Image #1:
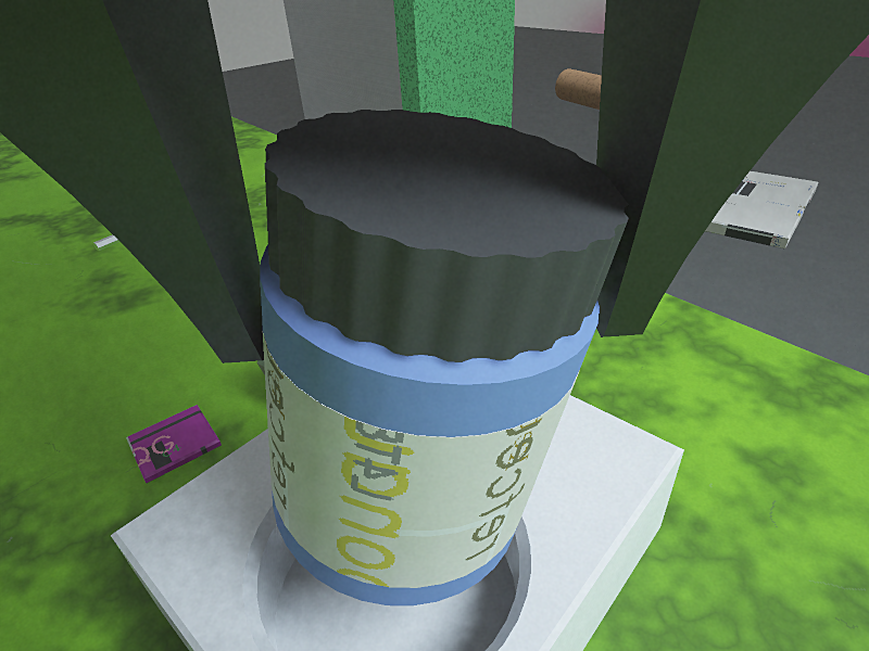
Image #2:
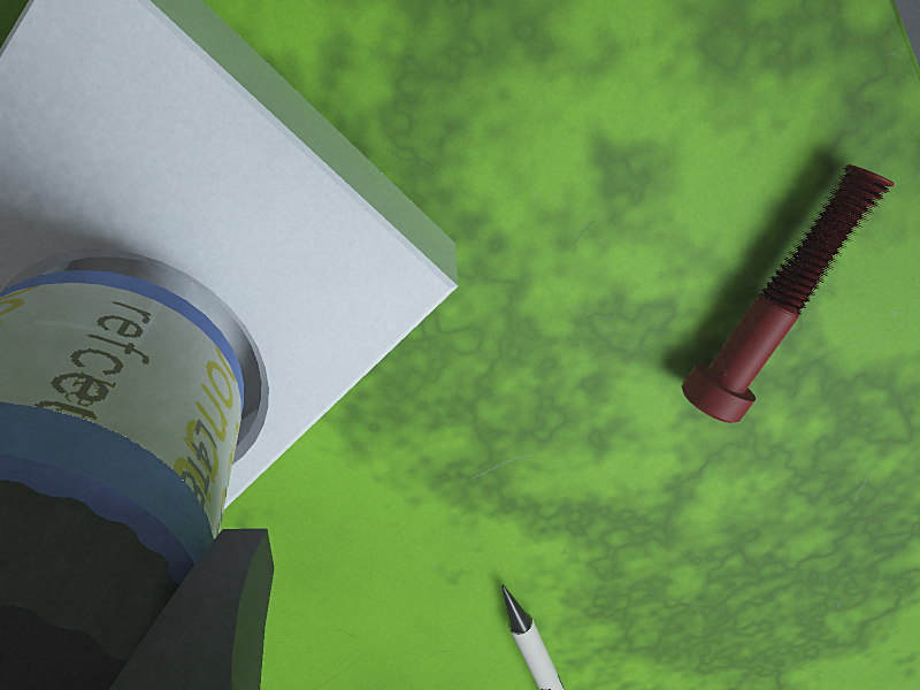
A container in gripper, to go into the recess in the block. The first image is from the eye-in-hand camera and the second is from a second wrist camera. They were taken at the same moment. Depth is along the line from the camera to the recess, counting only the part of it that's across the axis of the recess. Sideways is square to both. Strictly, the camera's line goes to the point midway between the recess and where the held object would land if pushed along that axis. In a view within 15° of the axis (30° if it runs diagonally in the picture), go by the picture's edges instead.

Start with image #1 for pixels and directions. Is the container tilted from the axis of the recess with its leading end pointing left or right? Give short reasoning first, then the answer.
Leading end at [397, 490]
50 mm back along its center line: [437, 248]
If it were straight, that would be at [362, 241]
The difference has a component of 71.8 px right
At about 7.81 px/mm, that's 71.8 / 7.81 = 9.2 mm
Its tail end leans asin(9.2 / 50) = 11° that way, so its leading end points left
Final answer: left
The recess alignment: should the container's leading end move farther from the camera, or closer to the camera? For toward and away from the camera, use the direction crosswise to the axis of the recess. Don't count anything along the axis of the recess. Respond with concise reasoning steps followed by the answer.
Image #1: leading end at [397, 490], recess at [387, 548]
Image #2: leading end at [113, 383], recess at [131, 379]
Let g be the gap along the axis, d the offset away from image #1's camera, and s the offset to the right in image #1
s ≈ 3.4 mm
In image #1 it looks 9.1 mm out along the axis: 0.55 g + 0.84 d - 0.02 s = 9.1
In image #2 it looks 2.3 mm out along the axis: 0.64 g - 0.44 d - 0.63 s = 2.3
Solving: g = 10.0 mm, d = 4.4 mm
Final answer: closer
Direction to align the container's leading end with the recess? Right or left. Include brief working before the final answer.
Leading end at [397, 490], recess at [387, 548]
Gap along the axis ≈ 10.0 mm
Pushed straight in, it lands at [402, 524]
Its miss has a component of 18.2 px right
Scale that way ≈ 5.38 px/mm
Offset = 18.2 / 5.38 = 3.4 mm
Final answer: left
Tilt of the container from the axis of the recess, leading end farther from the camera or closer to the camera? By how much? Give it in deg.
3° farther
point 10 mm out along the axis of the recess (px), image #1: [382, 514]
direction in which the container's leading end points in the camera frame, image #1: [-0.14, 0.79, 0.59]
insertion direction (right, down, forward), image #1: [0.05, 0.81, 0.58]
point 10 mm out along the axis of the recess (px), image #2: [104, 407]
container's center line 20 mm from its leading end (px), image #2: [72, 455]
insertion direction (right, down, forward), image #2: [-0.03, -0.44, 0.90]
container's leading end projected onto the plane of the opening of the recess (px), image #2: [140, 357]
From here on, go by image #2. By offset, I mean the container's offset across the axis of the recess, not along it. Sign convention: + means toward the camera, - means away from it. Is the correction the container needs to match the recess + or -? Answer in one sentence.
The correction is -.
